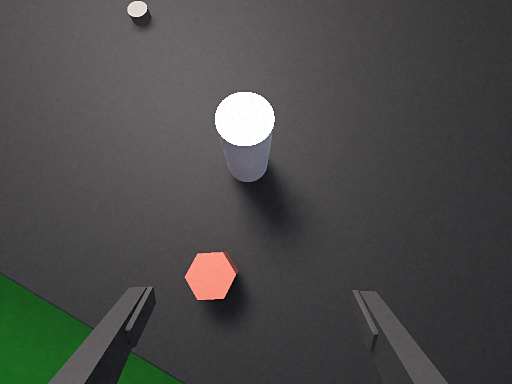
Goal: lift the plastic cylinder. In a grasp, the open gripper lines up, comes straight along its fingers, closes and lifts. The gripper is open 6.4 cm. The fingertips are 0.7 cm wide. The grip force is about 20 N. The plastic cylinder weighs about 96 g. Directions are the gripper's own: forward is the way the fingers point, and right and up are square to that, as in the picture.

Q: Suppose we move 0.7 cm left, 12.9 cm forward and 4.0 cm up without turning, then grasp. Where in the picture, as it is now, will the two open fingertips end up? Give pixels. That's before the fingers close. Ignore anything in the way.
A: (203, 121) and (289, 123)

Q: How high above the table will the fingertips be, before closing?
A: 6.9 cm

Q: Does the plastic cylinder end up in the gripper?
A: Yes.

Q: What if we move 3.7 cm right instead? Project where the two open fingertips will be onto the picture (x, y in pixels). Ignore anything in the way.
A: (267, 296) and (461, 299)

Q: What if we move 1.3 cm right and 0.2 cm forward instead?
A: (195, 291) and (386, 294)
